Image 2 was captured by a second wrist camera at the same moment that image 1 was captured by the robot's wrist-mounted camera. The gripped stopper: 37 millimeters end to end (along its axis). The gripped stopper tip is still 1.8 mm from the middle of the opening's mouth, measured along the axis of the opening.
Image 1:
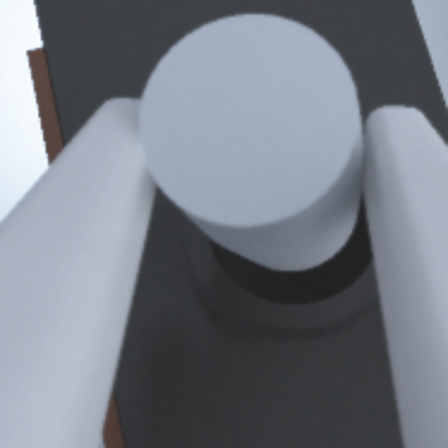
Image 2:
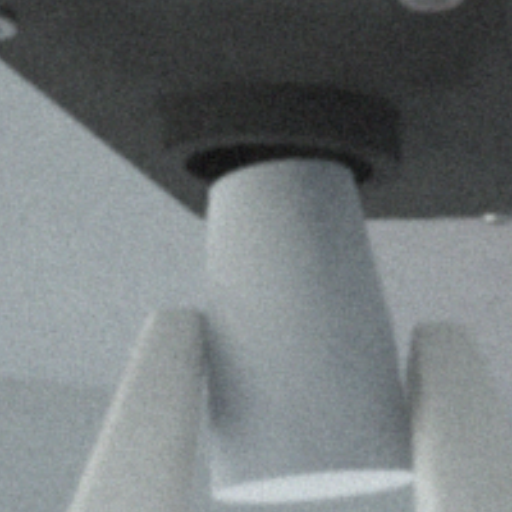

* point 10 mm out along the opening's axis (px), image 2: (274, 251)
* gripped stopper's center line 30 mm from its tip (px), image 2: (308, 429)
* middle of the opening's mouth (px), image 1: (293, 220)
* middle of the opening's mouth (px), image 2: (278, 170)
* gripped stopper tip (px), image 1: (291, 205)
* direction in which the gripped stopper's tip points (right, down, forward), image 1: [0.15, 0.29, 0.95]

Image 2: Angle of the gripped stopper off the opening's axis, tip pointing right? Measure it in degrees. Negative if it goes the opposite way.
-9

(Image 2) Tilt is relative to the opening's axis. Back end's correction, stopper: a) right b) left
b

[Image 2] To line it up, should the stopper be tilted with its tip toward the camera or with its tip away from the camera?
Tilt it 6° with its tip toward the camera.

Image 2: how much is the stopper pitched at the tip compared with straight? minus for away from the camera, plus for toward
-6°
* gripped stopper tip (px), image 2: (280, 187)
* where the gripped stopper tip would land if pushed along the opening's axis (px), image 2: (281, 173)

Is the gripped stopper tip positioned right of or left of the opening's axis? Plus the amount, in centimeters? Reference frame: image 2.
right, 0.04 cm
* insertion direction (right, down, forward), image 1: [-0.01, 0.39, 0.92]
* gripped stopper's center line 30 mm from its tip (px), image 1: (256, 137)
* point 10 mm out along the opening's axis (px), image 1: (296, 192)

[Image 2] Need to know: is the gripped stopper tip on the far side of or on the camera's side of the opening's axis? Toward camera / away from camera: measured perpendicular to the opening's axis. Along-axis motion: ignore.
far side

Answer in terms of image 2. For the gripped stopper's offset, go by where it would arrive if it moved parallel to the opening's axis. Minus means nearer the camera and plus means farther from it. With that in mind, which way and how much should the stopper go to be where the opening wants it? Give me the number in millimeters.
-1.3 mm
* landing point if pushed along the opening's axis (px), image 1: (290, 210)
